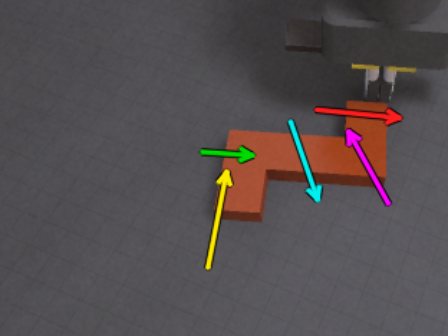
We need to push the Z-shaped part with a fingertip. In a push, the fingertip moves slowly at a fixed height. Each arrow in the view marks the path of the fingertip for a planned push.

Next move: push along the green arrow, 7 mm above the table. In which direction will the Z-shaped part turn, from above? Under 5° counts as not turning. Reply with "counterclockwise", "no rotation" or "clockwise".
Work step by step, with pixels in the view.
The push goes from (202, 152) to (252, 155).
In the view, it goes mostly right.
The center of mass is at (306, 158).
The push's line passes through the center of mass.
Pushing right, through the center of mass, slides it with almost no turn.
Answer: no rotation
